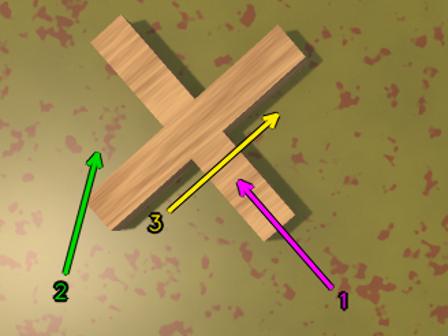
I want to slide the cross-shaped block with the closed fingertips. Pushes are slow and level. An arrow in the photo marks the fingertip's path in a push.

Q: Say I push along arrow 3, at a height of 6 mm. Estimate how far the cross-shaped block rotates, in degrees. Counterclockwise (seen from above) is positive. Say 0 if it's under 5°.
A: 40
